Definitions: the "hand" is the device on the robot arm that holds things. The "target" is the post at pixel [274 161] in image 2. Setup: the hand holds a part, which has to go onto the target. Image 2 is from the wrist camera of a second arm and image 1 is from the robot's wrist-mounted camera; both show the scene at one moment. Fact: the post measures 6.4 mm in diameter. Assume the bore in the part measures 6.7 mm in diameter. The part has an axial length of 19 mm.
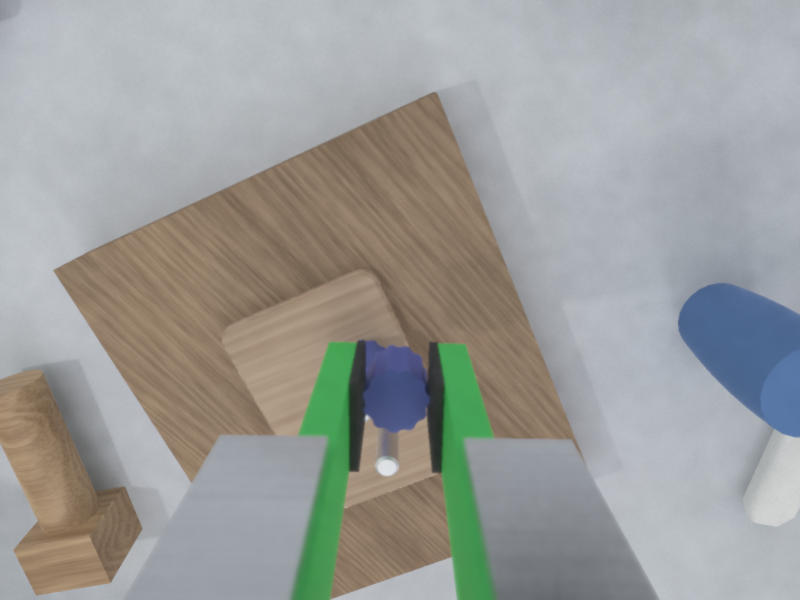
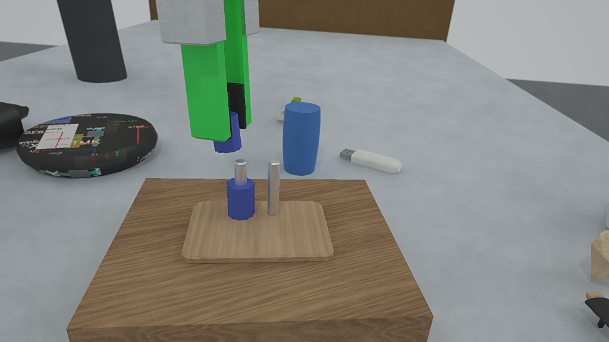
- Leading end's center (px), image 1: (396, 373)
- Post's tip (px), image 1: (386, 467)
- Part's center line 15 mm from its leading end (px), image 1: (396, 394)
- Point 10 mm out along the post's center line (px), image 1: (385, 491)
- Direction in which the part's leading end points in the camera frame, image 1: [0.00, -0.21, 0.98]
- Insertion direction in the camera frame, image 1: [0.01, -0.33, 0.94]
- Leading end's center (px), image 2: (228, 148)
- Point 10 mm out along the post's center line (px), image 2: (274, 144)
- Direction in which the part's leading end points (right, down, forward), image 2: [0.06, 0.91, 0.40]
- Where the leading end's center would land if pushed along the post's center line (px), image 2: (228, 150)
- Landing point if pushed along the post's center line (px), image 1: (396, 371)

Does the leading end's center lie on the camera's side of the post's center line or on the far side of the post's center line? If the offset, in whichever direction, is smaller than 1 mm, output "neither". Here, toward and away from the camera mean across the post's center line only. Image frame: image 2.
Far side

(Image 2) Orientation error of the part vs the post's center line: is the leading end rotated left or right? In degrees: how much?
Right, 6°
